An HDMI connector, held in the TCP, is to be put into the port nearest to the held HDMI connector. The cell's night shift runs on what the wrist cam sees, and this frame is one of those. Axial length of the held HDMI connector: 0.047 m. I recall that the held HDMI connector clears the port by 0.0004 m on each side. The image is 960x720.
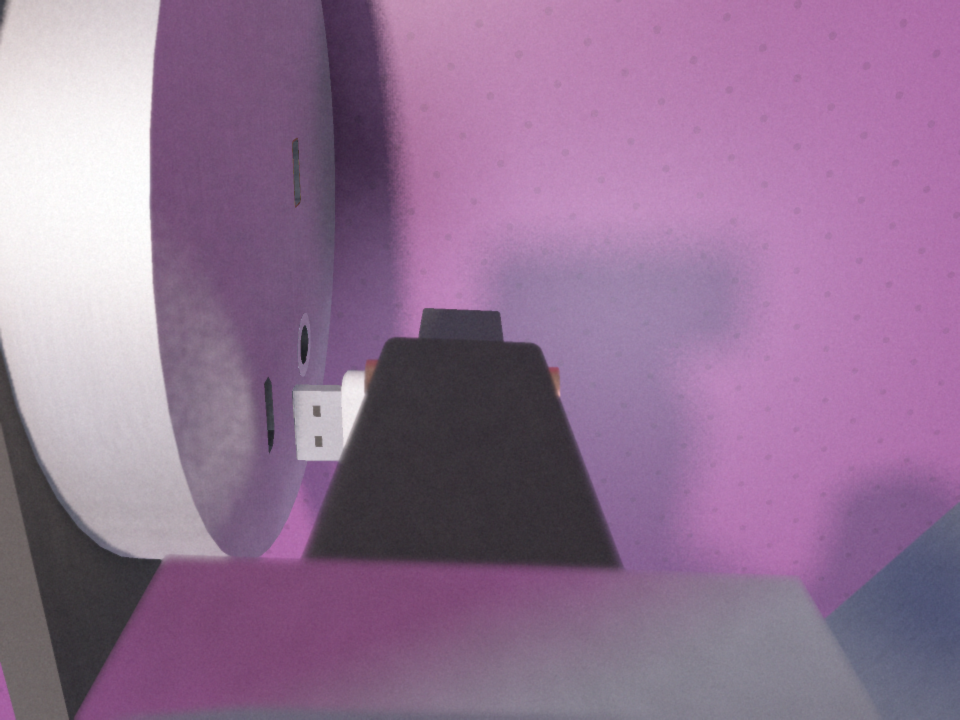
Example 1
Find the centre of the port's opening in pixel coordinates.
(269, 413)
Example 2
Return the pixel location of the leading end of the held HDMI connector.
(296, 420)
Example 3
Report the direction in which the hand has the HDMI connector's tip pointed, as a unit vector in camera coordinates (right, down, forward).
[-1.00, -0.02, -0.01]
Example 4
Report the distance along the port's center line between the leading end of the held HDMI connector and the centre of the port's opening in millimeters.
5.4 mm
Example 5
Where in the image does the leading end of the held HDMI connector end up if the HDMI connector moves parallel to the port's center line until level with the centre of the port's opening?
(266, 419)
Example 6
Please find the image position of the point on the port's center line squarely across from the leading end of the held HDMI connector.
(299, 414)
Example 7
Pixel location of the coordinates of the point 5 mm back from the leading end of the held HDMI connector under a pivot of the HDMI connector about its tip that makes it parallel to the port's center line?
(324, 421)
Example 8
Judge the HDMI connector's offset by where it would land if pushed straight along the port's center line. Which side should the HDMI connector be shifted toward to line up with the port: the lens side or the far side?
the far side
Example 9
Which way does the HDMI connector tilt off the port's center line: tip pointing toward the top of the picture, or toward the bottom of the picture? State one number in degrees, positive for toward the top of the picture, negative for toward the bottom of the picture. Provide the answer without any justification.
-1
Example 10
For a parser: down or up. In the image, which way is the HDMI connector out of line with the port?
down
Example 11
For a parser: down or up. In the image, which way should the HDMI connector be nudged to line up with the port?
up
